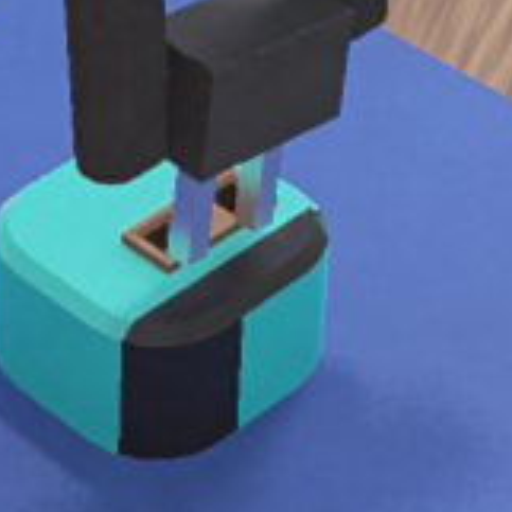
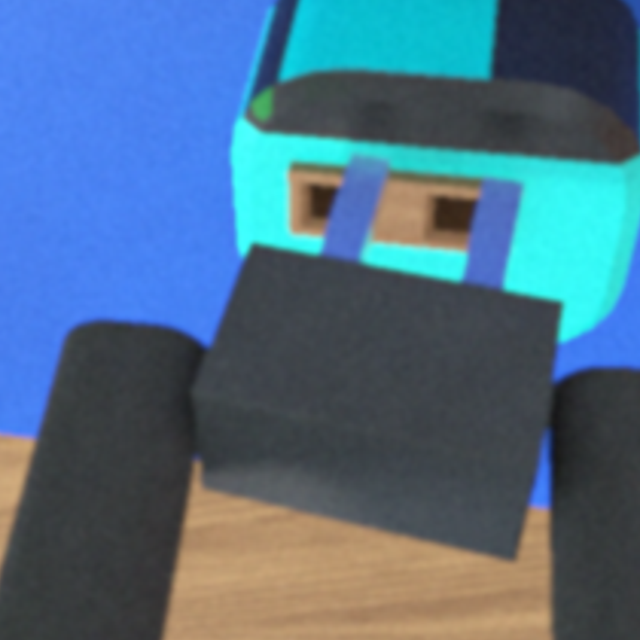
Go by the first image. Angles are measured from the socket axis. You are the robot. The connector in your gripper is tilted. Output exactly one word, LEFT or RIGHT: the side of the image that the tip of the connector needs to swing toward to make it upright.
RIGHT
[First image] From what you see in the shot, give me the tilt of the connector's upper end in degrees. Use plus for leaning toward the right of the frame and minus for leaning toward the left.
4°
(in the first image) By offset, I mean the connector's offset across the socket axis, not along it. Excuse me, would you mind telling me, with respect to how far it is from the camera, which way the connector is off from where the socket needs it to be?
Too near the camera
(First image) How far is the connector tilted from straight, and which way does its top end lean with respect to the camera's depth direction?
4 degrees, top end away from the camera
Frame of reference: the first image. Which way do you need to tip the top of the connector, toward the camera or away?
toward
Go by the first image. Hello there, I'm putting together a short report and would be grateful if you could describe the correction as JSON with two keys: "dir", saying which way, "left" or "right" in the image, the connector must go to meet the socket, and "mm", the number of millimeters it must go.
{"dir": "left", "mm": 3}
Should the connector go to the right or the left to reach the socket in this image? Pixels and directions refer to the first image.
The left
